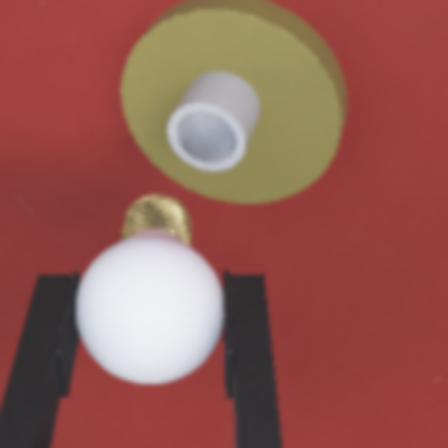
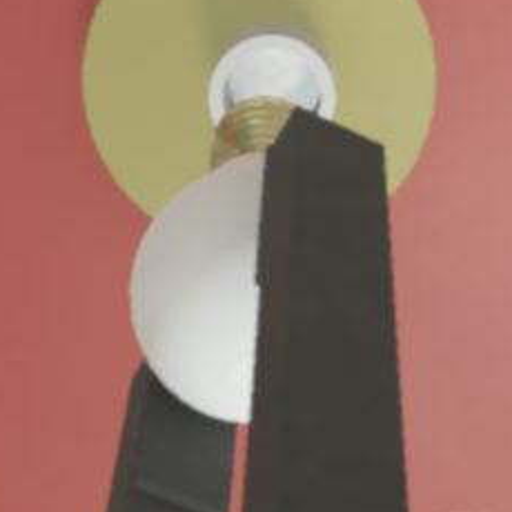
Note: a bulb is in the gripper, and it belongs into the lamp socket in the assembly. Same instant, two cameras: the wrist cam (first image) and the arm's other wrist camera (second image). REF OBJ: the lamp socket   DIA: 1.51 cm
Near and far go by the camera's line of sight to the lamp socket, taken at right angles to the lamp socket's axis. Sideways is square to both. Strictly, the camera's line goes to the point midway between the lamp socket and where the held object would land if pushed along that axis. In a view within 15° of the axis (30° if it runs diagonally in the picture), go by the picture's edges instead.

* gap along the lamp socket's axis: 32 mm
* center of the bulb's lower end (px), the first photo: (157, 222)
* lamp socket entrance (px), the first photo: (206, 137)
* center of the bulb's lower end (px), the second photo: (266, 140)
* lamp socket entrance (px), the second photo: (271, 97)
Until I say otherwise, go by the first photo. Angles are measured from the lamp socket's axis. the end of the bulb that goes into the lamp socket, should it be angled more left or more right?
right
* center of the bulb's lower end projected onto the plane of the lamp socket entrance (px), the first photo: (202, 136)
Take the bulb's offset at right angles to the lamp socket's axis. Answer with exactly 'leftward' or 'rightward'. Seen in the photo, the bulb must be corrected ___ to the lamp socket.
rightward
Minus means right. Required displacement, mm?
-1 mm
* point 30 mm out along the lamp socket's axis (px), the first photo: (166, 216)
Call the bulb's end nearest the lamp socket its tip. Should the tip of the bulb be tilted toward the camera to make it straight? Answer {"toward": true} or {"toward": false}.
{"toward": true}
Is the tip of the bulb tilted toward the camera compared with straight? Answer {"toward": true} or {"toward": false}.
{"toward": false}
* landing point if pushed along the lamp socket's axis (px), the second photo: (276, 92)
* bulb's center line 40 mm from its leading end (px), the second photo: (248, 352)
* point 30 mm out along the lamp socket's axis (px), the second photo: (262, 142)
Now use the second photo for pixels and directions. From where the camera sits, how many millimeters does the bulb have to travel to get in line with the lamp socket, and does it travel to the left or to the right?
1 mm, to the left
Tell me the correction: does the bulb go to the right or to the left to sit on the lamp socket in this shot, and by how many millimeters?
To the left, 1 millimeter
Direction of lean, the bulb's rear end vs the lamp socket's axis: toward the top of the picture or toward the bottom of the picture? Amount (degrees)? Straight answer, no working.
down, 19°
